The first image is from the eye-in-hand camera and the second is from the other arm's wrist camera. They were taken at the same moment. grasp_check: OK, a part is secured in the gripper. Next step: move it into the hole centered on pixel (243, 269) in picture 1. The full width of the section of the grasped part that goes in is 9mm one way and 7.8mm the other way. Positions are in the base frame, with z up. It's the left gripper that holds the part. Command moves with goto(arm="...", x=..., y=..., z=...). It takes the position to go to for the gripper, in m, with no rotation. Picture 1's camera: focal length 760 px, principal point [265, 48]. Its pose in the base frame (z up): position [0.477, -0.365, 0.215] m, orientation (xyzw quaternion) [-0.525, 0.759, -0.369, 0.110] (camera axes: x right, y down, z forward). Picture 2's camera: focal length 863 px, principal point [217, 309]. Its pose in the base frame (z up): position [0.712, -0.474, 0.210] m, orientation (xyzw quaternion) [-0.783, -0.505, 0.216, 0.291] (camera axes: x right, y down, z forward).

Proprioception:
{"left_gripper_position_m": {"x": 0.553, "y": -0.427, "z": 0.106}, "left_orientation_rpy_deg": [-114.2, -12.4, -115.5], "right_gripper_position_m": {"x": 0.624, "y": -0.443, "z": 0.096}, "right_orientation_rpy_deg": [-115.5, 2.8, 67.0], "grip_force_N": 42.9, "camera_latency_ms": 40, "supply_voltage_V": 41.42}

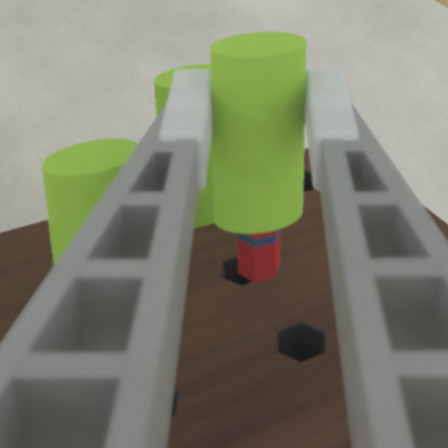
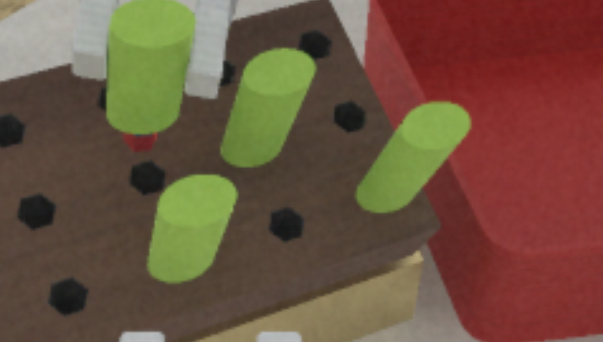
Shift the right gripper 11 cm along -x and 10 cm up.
goto(arm="right", x=0.514, y=-0.443, z=0.196)
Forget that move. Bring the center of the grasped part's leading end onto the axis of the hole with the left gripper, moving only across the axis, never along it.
goto(arm="left", x=0.561, y=-0.428, z=0.102)
